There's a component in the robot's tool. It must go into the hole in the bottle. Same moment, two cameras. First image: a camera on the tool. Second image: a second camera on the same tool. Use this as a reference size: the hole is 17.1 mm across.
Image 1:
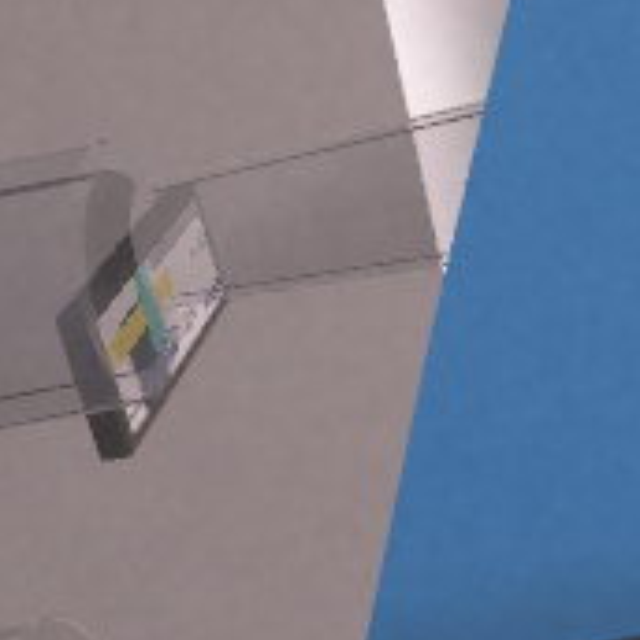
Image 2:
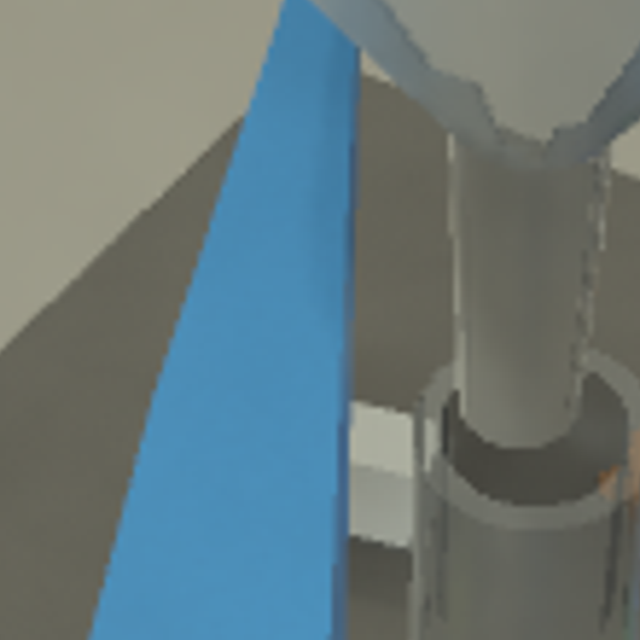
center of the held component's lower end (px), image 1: (156, 244)
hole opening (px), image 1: (128, 270)
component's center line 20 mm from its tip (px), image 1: (394, 198)
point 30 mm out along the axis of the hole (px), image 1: (484, 201)
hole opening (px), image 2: (535, 428)
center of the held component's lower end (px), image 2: (519, 401)
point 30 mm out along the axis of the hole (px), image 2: (550, 180)
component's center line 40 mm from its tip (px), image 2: (536, 50)
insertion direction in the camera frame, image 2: [-0.07, 0.81, 0.59]
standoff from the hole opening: 2.9 mm
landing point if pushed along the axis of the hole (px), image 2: (518, 422)
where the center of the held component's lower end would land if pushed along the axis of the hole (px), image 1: (122, 251)
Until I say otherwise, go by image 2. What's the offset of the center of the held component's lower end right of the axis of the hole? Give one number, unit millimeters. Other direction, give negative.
-1.6
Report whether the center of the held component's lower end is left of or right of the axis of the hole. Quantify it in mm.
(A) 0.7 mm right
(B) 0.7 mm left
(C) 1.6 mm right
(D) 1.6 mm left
D
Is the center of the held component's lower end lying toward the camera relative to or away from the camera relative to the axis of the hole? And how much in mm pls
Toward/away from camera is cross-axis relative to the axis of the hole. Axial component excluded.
away, 0.6 mm
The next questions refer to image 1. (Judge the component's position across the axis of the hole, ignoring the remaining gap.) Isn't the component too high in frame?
Yes
